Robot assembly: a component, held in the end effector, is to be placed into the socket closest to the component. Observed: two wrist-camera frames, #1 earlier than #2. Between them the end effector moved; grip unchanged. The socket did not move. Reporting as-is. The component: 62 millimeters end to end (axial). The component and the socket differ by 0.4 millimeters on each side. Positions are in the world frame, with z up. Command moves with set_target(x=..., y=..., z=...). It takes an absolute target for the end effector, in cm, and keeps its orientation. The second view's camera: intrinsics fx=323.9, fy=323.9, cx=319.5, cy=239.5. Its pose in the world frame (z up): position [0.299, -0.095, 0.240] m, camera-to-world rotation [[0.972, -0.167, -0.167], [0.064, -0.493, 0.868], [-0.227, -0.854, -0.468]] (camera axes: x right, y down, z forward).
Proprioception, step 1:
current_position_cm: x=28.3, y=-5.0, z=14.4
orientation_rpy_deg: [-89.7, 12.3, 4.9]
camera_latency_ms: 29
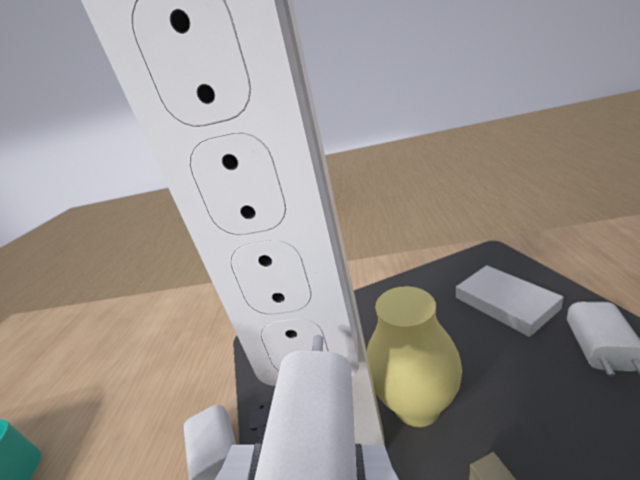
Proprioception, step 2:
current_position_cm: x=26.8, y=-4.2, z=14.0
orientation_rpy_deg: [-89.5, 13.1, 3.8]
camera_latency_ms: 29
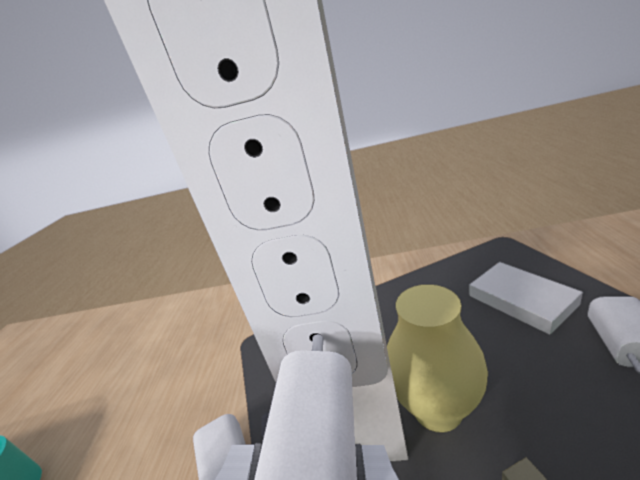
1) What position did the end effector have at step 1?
x=28.3, y=-5.0, z=14.4

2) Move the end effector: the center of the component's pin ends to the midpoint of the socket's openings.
set_target(x=26.8, y=-3.9, z=13.8)

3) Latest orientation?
[-89.5, 13.1, 3.8]
